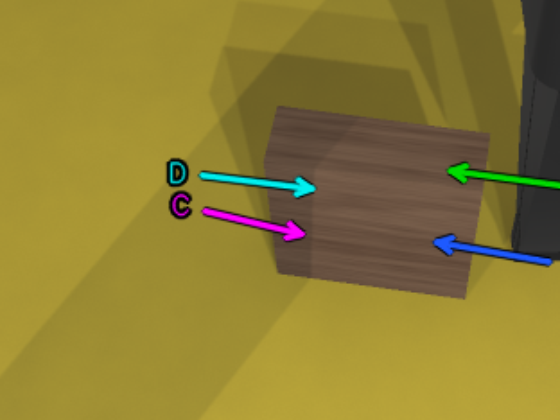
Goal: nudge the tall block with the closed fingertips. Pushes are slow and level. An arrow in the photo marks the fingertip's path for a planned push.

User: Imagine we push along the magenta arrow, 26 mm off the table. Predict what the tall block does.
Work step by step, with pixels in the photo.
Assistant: The push goes from (205, 211) to (301, 234).
In the photo, it goes mostly right.
The center of mass is at (376, 208). Projected to the push's height, it's at (376, 220).
The push's line passes below the center of mass.
Pushing right, below the center of mass, turns it counterclockwise.
Answer: It slides, and turns counterclockwise by about 10° (seen from above).
